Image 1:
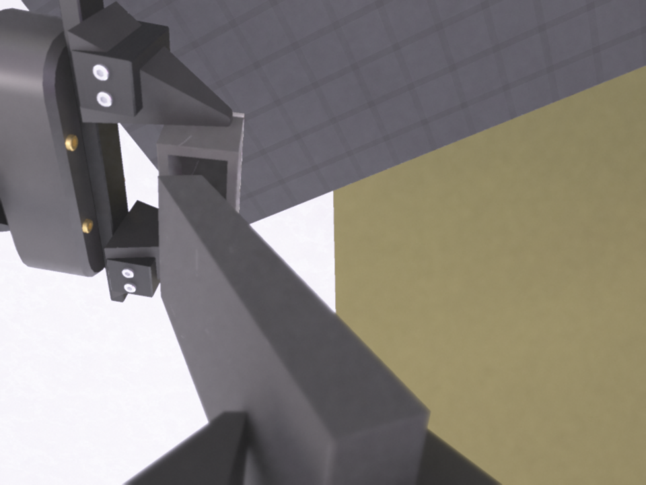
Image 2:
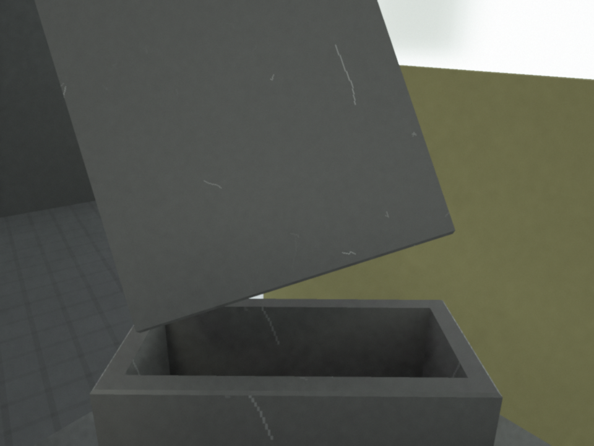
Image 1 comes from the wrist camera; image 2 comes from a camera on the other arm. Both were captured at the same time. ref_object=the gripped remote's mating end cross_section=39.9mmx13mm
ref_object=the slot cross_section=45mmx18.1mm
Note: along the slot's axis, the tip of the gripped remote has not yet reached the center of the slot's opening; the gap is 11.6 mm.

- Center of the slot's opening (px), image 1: (198, 215)
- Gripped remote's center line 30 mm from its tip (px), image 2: (228, 67)
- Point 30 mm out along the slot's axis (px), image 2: (297, 134)
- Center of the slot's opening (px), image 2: (296, 337)

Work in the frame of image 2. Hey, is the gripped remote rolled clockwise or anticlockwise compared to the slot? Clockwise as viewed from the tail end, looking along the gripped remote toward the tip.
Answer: Clockwise

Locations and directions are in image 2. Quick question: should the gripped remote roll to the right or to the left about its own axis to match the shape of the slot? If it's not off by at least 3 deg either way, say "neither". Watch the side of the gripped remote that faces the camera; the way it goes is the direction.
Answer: neither

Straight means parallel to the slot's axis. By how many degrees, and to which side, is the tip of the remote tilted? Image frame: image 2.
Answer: 18° to the right

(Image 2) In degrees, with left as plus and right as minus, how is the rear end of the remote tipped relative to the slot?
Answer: +18°

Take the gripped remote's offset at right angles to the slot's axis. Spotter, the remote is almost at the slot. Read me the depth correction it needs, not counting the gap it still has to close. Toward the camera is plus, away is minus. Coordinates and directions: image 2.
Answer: -4.1 mm

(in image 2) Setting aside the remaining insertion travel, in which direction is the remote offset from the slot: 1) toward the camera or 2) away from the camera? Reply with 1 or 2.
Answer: 1
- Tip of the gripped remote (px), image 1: (180, 236)
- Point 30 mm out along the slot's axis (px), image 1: (184, 278)
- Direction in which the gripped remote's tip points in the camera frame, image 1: [-0.44, -0.36, 0.82]
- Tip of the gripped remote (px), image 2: (296, 279)
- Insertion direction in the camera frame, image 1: [-0.05, -0.64, 0.76]

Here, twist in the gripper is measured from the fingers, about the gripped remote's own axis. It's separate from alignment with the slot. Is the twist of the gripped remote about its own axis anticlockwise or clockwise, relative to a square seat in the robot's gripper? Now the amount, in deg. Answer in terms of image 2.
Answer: Clockwise, 5 deg
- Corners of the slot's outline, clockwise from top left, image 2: (163, 306), (430, 308), (468, 377), (124, 375)
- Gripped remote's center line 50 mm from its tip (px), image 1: (223, 311)

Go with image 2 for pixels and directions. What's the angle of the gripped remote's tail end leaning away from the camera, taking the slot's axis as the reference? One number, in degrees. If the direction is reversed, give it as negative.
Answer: 22

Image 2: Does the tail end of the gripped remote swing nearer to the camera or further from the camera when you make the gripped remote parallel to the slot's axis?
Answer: Nearer
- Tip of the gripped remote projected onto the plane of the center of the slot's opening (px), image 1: (185, 214)
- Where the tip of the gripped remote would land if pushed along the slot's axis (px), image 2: (295, 353)
